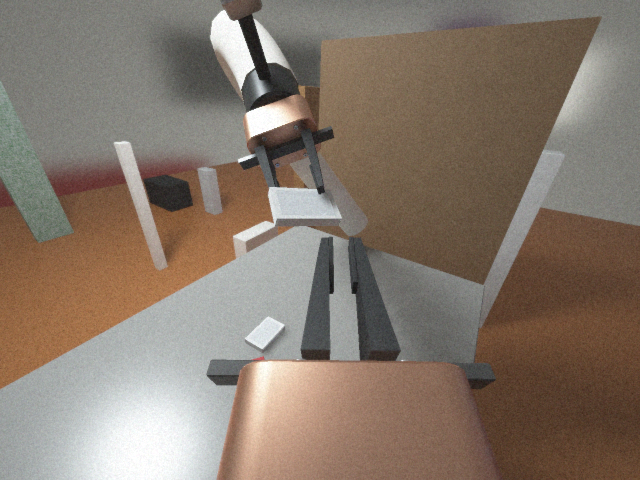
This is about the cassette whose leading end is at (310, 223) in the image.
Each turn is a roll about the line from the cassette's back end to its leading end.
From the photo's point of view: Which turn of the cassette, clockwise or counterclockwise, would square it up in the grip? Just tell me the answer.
Counterclockwise
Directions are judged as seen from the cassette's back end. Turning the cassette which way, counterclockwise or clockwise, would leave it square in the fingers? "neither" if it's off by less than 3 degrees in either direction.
Clockwise
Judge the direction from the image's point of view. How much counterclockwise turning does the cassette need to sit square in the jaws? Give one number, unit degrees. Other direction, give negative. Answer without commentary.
31
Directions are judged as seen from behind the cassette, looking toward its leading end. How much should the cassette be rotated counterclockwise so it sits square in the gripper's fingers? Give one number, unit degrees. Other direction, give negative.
-31
